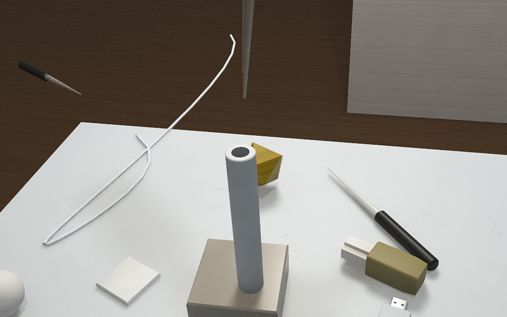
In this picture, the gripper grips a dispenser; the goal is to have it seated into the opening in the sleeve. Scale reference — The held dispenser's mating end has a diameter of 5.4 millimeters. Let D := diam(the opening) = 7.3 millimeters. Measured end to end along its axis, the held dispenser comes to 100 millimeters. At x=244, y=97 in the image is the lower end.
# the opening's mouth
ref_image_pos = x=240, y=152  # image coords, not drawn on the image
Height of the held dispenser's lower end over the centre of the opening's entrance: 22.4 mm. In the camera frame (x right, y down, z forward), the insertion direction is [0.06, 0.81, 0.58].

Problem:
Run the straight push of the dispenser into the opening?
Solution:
No. Tilt the dispenser's back end 6 deg left and 4 deg towards the camera, pivoting on its lower end. Move the dispenser 3 mm left and 3 mm towards the camera. Then guide it straight in.

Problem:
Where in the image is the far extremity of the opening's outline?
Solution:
x=240, y=147

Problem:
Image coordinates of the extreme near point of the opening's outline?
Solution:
x=240, y=157

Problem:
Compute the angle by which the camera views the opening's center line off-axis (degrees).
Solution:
55

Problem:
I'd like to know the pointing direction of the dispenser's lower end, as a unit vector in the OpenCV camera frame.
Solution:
[-0.04, 0.86, 0.52]

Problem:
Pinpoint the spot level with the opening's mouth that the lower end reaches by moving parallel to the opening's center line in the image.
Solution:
x=247, y=147

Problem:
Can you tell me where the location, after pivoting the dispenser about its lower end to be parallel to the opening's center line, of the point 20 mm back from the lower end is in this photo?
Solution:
x=240, y=48
